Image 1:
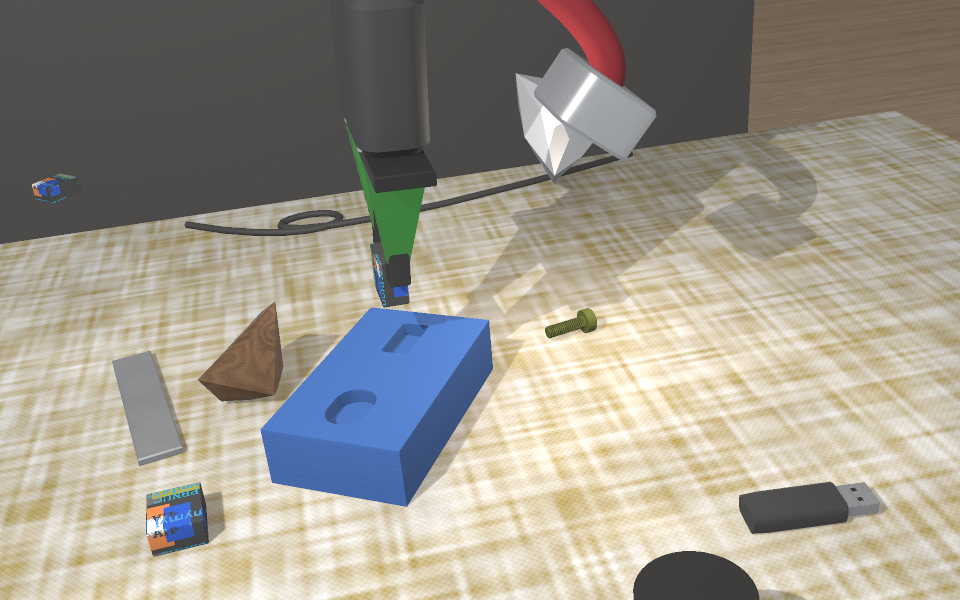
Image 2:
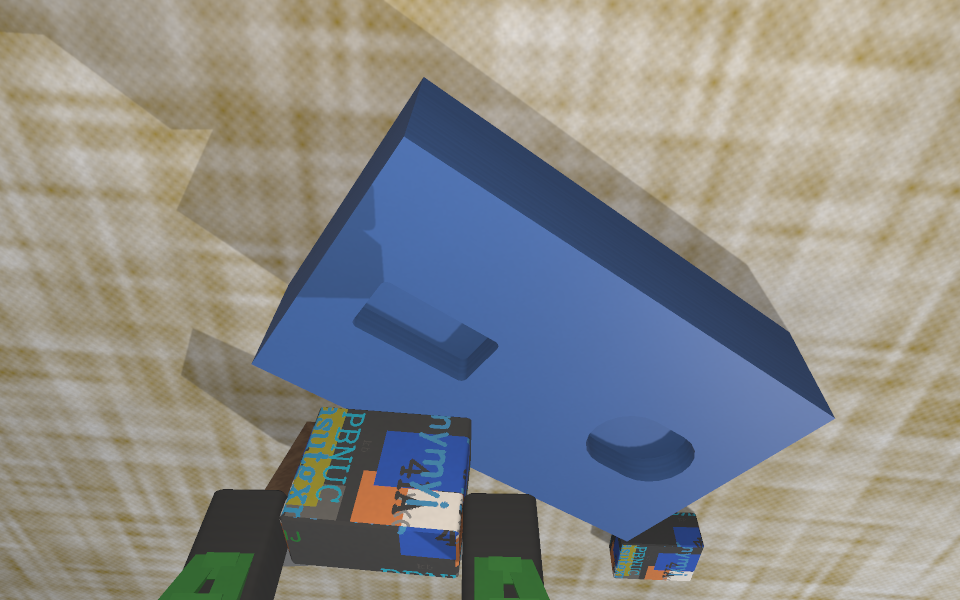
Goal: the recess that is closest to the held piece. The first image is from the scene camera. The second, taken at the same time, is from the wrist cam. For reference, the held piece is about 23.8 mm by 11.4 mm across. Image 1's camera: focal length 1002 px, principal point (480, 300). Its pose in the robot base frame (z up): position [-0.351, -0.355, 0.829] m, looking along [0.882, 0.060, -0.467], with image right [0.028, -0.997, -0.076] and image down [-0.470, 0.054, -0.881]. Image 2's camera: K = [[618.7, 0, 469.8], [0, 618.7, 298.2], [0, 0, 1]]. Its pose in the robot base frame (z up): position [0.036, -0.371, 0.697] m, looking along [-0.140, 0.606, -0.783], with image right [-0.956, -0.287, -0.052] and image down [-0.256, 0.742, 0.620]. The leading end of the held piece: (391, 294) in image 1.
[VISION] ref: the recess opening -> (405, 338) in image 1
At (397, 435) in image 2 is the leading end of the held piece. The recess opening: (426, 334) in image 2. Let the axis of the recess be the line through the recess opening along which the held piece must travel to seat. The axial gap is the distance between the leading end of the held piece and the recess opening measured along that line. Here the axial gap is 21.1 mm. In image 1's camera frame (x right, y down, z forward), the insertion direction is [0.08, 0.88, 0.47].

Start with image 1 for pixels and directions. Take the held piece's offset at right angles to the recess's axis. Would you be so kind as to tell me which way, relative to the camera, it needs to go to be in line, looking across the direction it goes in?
Toward the camera

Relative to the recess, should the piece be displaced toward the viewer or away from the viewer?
Toward the viewer

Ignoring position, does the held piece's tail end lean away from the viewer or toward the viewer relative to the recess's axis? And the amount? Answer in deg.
2° away

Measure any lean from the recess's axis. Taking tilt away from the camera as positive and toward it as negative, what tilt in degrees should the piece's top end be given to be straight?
-2°

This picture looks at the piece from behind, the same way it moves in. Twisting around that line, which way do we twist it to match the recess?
Clockwise.

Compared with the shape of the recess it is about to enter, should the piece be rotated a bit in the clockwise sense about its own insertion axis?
Yes

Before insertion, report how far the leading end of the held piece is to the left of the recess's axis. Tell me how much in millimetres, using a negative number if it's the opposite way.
+3

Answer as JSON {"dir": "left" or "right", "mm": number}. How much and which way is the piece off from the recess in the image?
{"dir": "left", "mm": 3}
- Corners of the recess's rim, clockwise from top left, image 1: (403, 323), (429, 325), (407, 354), (380, 351)
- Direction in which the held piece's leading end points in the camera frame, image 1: [0.06, 0.90, 0.43]
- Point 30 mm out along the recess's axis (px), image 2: (403, 470)
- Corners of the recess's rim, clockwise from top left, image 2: (384, 279), (501, 345), (462, 382), (350, 323)
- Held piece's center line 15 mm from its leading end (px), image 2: (378, 517)
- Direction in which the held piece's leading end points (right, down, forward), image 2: [0.09, -0.60, 0.80]
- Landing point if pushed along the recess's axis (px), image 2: (413, 345)
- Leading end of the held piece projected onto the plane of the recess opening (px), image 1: (397, 337)

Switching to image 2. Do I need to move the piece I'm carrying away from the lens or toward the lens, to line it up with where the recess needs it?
I need to move it toward the lens.

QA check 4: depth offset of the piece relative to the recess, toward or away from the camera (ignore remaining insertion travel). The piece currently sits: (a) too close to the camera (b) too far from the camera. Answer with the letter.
b
